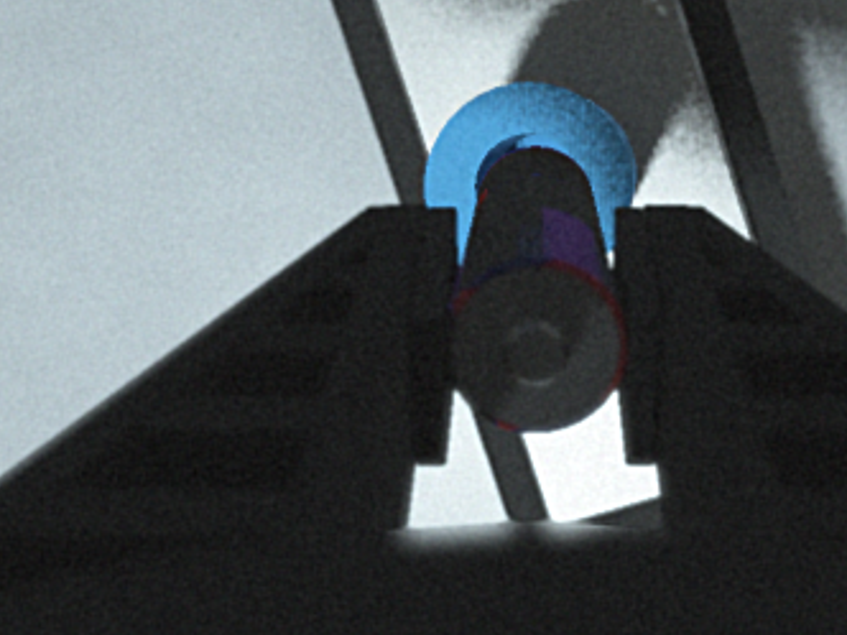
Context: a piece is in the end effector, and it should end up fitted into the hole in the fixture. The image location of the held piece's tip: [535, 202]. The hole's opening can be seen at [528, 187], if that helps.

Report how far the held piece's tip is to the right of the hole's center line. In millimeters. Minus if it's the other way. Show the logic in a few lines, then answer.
Leading end at [535, 202], hole at [528, 187]
Gap along the axis ≈ 42.3 mm
Pushed straight in, it lands at [565, 183]
Its miss has a component of 37.8 px to the right
Scale that way ≈ 8.04 px/mm
Offset = 37.8 / 8.04 = 4.7 mm
Final answer: 4.7
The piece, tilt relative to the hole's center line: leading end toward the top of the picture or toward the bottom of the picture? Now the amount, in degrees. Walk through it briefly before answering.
Leading end at [535, 202]
30 mm back along its center line: [535, 286]
If it were straight, that would be at [496, 227]
The difference has a component of 59.3 px toward the bottom of the picture
At about 14.86 px/mm, that's 59.3 / 14.86 = 4.0 mm
Its rear end leans asin(4.0 / 30) = 8° that way, so its leading end points toward the top of the picture
Final answer: up, 8 degrees
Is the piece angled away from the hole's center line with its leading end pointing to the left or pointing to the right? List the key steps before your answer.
Leading end at [535, 202]
30 mm back along its center line: [535, 286]
If it were straight, that would be at [496, 227]
The difference has a component of 39.0 px to the right
At about 14.86 px/mm, that's 39.0 / 14.86 = 2.6 mm
Its rear end leans asin(2.6 / 30) = 5° that way, so its leading end points to the left
Final answer: left
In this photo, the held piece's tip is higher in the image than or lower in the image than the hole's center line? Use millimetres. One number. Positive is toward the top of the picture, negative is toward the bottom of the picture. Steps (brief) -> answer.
Leading end at [535, 202], hole at [528, 187]
Gap along the axis ≈ 42.3 mm
Pushed straight in, it lands at [565, 183]
Its miss has a component of 4.1 px toward the top of the picture
Scale that way ≈ 8.07 px/mm
Offset = 4.1 / 8.07 = 0.5 mm
Final answer: 0.5
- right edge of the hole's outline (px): [581, 188]
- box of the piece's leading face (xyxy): [480, 147, 591, 256]
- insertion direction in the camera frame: [0.09, -0.10, 0.99]
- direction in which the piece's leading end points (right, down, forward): [0.00, -0.24, 0.97]
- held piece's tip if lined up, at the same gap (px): [484, 207]
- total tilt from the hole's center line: 9 degrees
